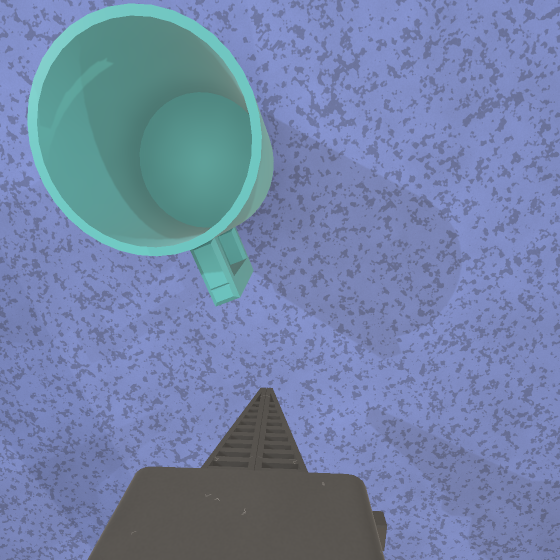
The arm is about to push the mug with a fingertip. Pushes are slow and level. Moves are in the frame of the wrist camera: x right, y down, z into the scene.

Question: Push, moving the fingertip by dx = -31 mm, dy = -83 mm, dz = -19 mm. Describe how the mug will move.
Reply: It slides along with almost no turn.
